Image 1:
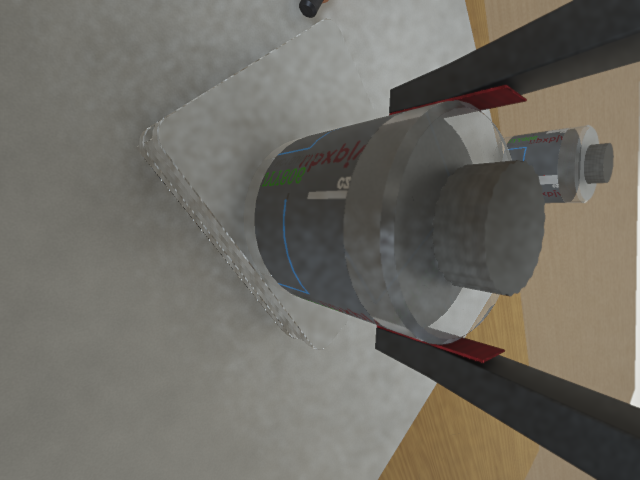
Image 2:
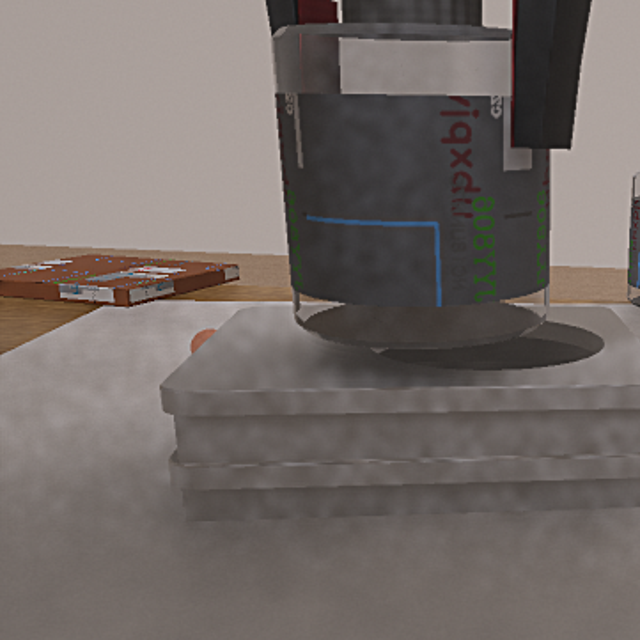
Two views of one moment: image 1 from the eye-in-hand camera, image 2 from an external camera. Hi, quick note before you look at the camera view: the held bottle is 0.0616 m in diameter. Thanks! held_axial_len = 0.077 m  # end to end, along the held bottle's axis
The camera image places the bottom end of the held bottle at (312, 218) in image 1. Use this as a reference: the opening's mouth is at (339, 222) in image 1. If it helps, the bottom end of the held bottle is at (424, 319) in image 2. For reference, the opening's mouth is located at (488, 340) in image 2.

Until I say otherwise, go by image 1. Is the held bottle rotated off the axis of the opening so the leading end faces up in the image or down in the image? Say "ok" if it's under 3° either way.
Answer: ok
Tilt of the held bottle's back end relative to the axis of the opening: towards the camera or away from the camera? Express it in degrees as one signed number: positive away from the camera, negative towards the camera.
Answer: -1
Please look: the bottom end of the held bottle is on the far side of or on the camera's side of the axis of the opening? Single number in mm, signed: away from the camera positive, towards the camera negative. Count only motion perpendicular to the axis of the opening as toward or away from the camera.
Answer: -23.9
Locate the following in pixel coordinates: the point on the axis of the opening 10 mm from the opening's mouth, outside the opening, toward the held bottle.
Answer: (355, 223)
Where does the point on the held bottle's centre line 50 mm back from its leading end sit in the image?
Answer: (417, 224)
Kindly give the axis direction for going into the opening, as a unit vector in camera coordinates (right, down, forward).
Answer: [-0.63, -0.09, 0.77]
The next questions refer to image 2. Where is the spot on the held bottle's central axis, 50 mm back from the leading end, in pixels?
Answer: (416, 105)
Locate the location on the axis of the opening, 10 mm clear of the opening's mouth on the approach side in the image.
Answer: (487, 303)
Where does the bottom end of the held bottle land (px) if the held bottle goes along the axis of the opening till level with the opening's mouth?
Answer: (425, 356)
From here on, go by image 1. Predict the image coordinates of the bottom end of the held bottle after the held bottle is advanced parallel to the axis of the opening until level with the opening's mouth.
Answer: (298, 218)
